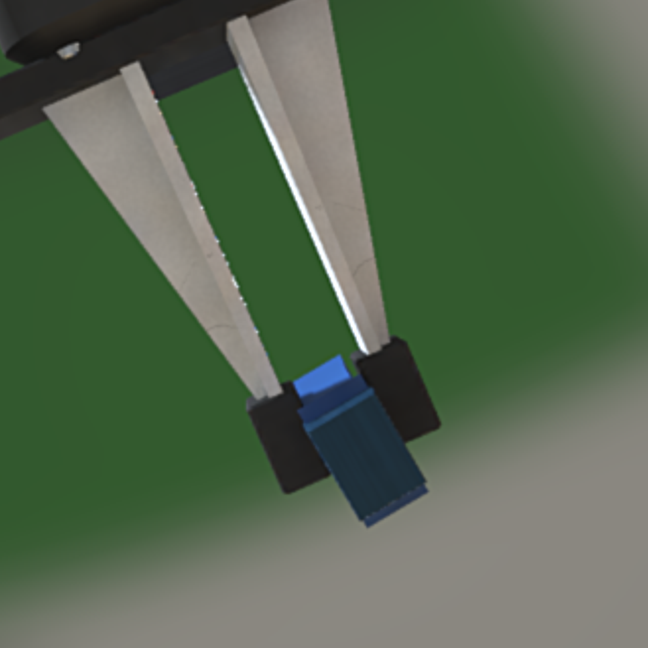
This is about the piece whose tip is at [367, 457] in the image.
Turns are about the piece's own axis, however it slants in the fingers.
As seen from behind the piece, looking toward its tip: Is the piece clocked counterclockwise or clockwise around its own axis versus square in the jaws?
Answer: Clockwise
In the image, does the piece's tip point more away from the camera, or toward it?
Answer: Toward
